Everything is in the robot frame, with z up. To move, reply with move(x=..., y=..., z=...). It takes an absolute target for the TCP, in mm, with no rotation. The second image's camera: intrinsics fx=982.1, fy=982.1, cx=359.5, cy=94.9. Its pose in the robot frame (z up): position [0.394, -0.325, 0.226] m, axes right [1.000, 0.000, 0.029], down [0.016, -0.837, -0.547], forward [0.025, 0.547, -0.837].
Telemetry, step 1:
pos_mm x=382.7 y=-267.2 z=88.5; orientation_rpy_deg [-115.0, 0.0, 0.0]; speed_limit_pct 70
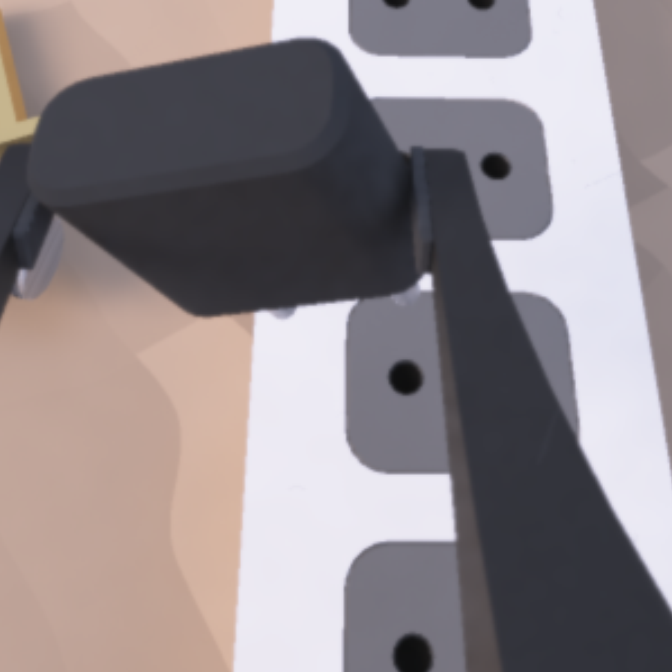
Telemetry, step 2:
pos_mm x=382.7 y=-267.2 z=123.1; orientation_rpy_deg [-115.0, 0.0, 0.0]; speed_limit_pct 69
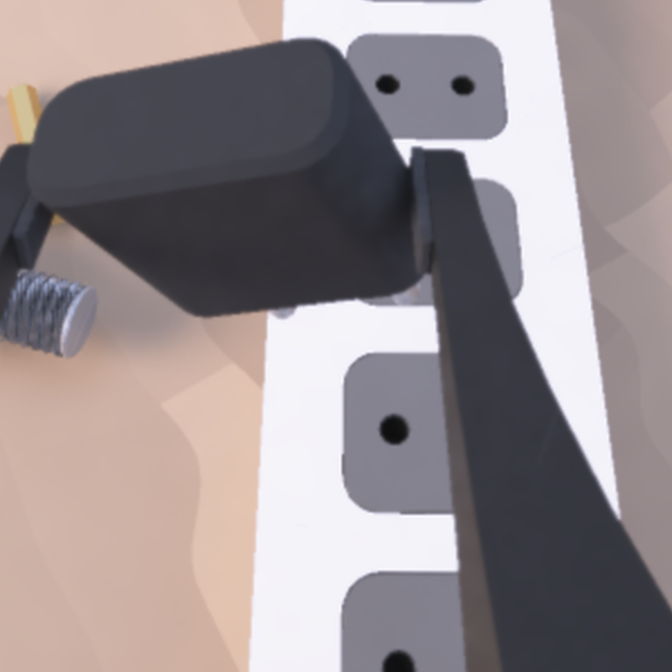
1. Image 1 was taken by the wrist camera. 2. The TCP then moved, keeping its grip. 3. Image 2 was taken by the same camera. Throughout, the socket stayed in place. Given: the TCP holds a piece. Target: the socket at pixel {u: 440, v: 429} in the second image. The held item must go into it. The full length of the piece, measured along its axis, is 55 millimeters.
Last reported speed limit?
69%
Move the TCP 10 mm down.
move(x=382.7, y=-267.2, z=113.1)
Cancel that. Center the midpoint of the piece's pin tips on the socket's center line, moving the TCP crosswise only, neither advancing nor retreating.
move(x=403.4, y=-268.9, z=123.1)
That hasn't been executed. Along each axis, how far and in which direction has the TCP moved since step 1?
x=0.0 y=0.0 z=34.6
